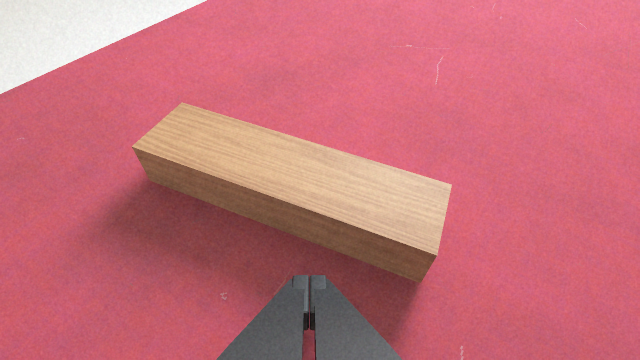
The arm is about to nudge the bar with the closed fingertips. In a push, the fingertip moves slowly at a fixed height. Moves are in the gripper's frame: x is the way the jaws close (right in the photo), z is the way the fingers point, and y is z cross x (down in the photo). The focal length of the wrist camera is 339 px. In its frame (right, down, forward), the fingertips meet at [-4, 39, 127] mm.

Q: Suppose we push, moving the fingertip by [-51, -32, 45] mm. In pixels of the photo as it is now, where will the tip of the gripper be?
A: [204, 172]

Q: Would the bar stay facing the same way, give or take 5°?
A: No
